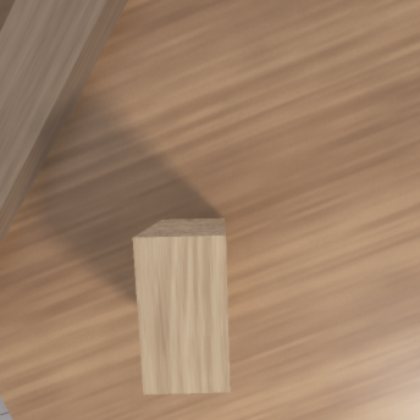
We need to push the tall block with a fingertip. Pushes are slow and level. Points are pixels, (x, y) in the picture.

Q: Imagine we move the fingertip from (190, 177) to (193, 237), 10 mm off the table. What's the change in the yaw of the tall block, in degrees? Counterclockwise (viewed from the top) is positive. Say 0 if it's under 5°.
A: 0
